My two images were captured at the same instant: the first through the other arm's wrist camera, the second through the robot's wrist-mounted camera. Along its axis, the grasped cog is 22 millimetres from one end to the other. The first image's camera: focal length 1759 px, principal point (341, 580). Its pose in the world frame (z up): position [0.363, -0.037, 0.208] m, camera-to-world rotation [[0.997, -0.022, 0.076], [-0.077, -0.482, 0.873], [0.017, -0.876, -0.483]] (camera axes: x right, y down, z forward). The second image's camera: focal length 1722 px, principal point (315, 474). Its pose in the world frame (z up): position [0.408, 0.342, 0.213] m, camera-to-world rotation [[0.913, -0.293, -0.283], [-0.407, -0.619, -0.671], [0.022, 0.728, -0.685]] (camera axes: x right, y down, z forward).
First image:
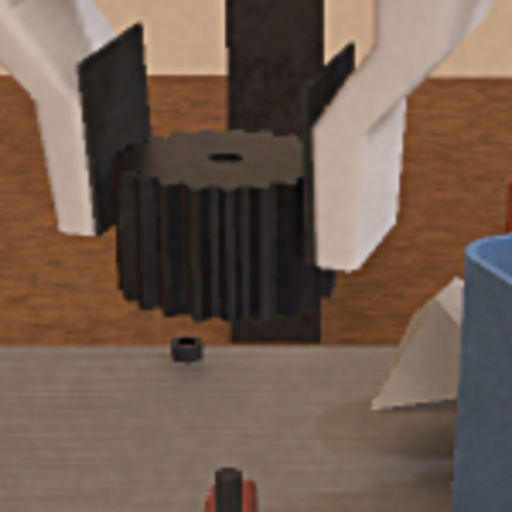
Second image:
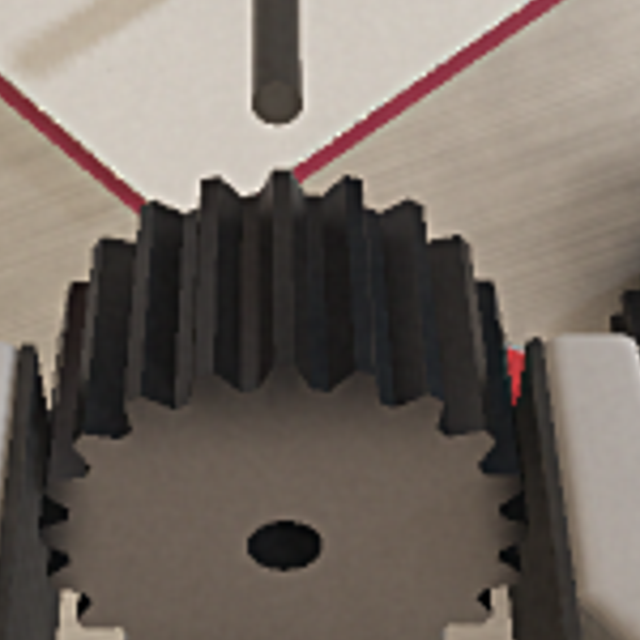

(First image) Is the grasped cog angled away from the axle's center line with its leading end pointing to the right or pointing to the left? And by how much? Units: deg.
0 degrees
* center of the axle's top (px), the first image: (228, 473)
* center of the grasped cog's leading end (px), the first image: (227, 284)
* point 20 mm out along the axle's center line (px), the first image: (226, 370)
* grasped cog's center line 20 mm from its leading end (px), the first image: (225, 169)
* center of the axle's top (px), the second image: (277, 103)
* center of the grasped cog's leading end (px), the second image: (282, 349)
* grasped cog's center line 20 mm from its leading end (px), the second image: (284, 526)
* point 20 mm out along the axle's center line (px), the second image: (278, 231)
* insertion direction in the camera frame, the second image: [-0.02, -0.73, 0.68]
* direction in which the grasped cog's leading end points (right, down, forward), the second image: [-0.02, -0.73, 0.69]
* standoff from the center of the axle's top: 36 mm
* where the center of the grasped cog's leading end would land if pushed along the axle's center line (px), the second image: (279, 102)
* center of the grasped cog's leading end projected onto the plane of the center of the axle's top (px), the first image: (229, 473)
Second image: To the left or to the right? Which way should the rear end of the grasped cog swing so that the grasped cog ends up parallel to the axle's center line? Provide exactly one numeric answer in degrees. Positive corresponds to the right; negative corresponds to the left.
0
